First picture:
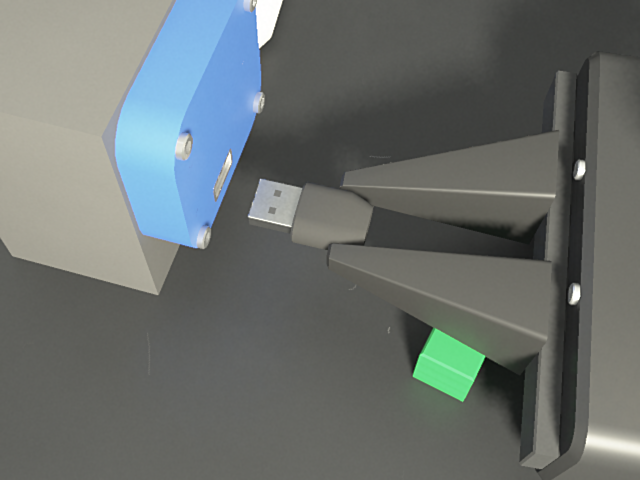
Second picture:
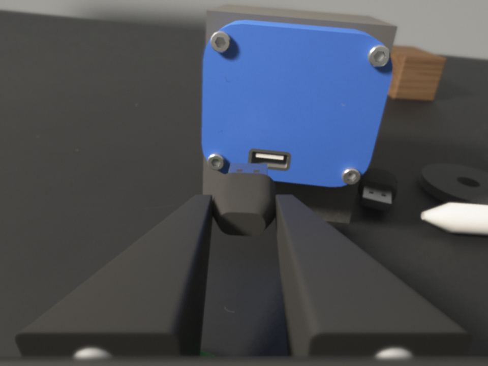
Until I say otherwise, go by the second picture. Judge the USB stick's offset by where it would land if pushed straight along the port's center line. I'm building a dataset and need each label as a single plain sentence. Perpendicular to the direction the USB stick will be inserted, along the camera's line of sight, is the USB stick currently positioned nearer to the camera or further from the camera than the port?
It is positioned nearer to the camera.
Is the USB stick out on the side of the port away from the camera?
No
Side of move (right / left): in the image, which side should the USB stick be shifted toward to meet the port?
Right
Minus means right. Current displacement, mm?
6.2 mm
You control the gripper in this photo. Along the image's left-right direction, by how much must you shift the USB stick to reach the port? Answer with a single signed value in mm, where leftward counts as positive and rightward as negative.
-6.2 mm
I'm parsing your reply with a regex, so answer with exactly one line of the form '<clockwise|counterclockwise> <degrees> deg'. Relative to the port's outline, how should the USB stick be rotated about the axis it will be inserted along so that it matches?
clockwise 4 deg
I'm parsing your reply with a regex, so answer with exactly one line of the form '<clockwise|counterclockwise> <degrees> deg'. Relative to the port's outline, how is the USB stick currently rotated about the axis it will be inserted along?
counterclockwise 4 deg
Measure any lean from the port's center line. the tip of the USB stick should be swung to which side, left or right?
right
